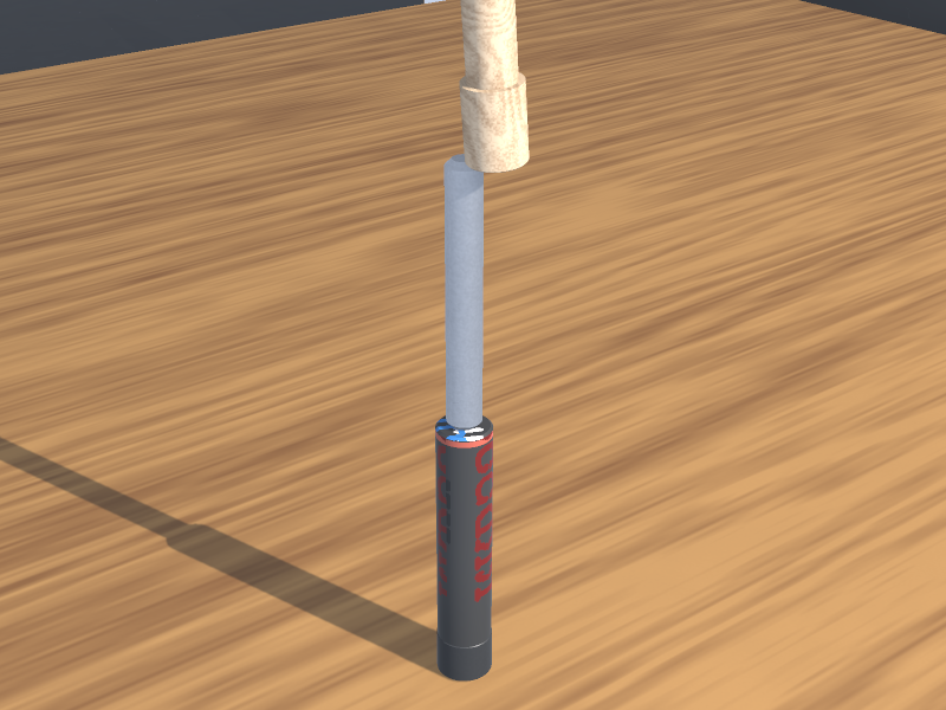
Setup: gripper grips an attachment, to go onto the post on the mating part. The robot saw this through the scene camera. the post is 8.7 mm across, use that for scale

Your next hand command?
Tilt the attachment's back end 4° to the right and 5° away from the viewer, pivoting on its leading end. Move the attachment 7 mm to the left and 7 mm away from the viewer. Then push it straight on.
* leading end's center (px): (497, 160)
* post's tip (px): (464, 158)
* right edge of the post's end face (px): (476, 158)
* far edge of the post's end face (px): (464, 154)
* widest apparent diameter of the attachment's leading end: 64 px
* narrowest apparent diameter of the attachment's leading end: 26 px
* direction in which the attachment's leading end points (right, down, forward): [0.06, 0.85, 0.52]
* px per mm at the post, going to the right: 4.6
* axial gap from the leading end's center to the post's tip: 2 mm
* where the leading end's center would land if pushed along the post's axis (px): (496, 168)
